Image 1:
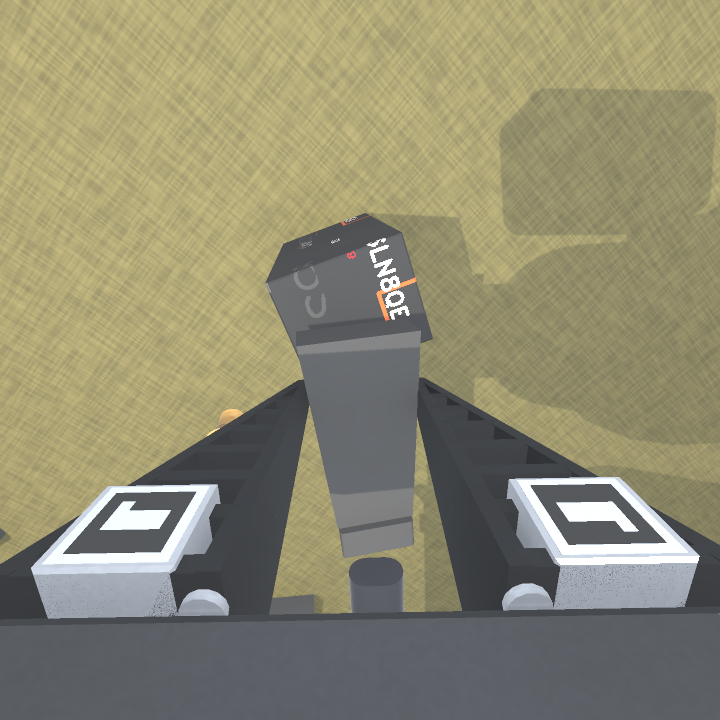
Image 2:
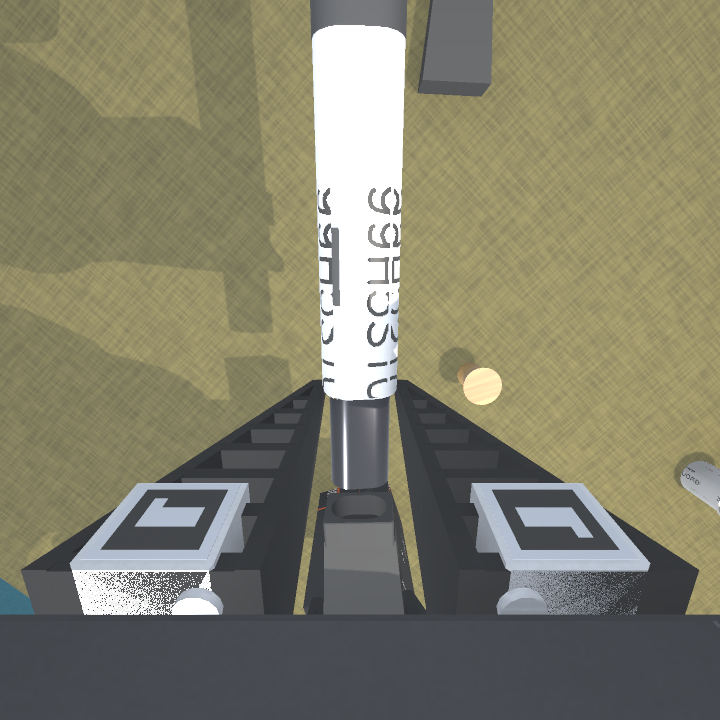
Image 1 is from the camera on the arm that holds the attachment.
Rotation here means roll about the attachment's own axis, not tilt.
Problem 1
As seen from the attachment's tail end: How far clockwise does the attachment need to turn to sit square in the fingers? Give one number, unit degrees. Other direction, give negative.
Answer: +9
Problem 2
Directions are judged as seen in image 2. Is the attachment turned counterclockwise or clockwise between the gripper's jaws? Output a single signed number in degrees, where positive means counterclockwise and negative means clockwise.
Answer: -9
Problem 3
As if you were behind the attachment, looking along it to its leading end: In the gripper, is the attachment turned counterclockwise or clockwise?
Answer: counterclockwise
